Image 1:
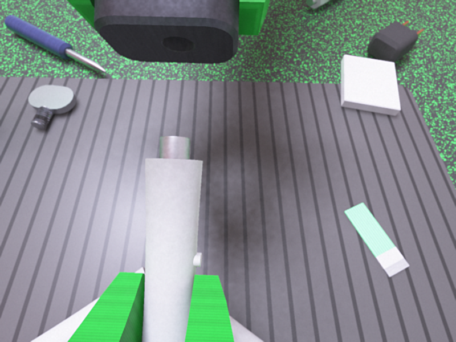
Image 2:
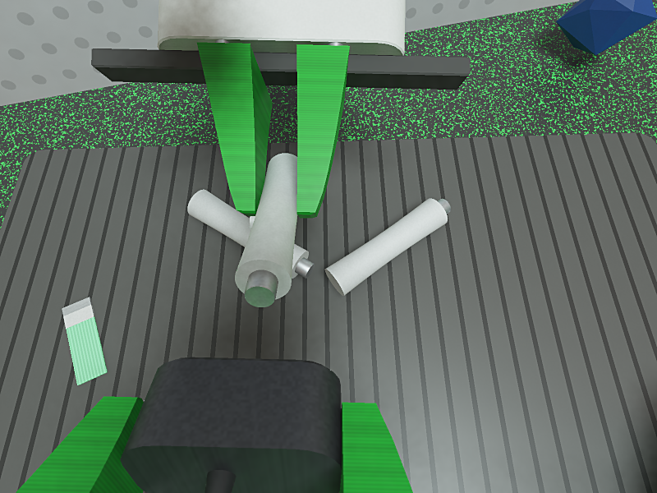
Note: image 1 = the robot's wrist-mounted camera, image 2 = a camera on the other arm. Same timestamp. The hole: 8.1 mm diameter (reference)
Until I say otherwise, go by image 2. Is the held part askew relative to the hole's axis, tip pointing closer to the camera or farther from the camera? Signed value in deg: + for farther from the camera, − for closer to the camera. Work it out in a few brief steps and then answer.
Tip at (259, 297)
50 mm back along its center line: (282, 191)
If it were straight, that would be at (282, 190)
The difference has a component of 0.9 px farther from the camera
At about 2.49 px/mm, that's 0.9 / 2.49 = 0.4 mm
Its rear end leans asin(0.4 / 50) = 0° that way
So: 0
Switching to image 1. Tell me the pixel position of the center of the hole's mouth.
(178, 45)
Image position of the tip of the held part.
(175, 138)
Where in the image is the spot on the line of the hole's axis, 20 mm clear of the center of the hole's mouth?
(175, 123)
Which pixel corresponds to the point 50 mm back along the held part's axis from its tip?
(169, 333)
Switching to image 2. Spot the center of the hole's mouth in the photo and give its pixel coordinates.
(240, 386)
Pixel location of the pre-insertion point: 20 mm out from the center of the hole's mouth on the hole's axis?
(257, 308)
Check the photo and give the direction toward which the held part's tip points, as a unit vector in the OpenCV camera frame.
[-0.02, 0.62, -0.78]
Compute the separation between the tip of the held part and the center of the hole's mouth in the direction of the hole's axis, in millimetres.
23.8 mm
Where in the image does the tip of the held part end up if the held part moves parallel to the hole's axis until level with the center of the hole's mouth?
(240, 386)
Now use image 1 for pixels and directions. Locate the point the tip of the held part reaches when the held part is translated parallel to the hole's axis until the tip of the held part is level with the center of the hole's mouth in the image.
(178, 45)
